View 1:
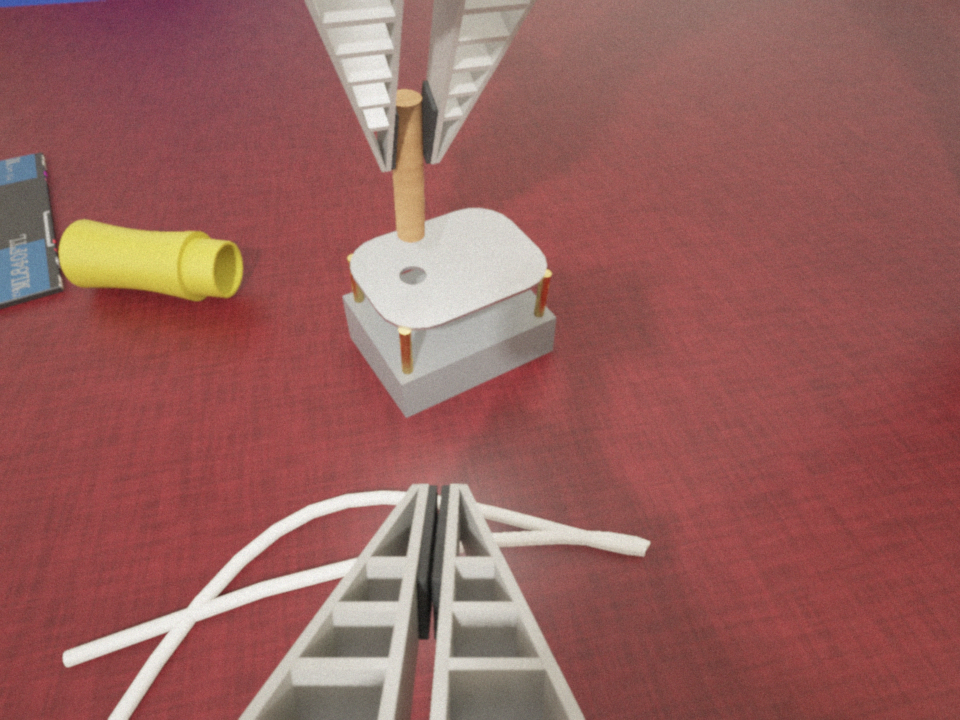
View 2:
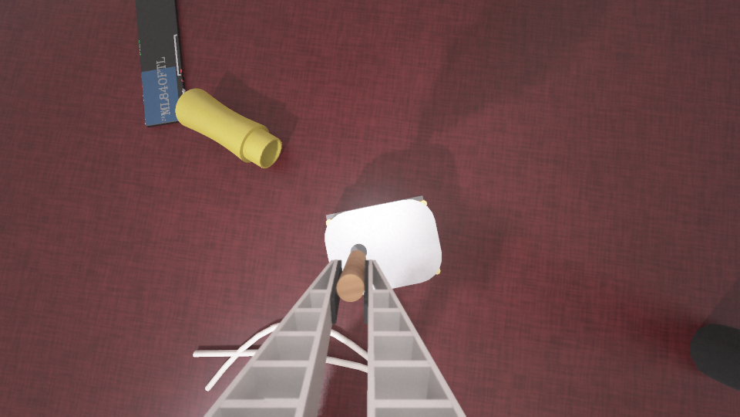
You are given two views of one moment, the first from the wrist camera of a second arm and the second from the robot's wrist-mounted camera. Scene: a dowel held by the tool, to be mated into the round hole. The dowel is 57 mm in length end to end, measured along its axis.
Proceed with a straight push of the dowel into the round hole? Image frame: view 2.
Yes. It's lined up and straight, so push it straight in.
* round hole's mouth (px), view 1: [412, 275]
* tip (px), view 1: [411, 233]
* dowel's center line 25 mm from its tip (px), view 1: [408, 180]
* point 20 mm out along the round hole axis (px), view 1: [411, 238]
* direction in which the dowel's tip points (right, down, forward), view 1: [-0.05, 0.64, 0.77]
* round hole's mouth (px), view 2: [358, 252]
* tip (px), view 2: [357, 258]
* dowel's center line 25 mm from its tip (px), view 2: [354, 268]
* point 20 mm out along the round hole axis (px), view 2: [357, 257]
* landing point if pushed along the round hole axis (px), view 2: [358, 252]
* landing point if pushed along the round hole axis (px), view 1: [413, 275]
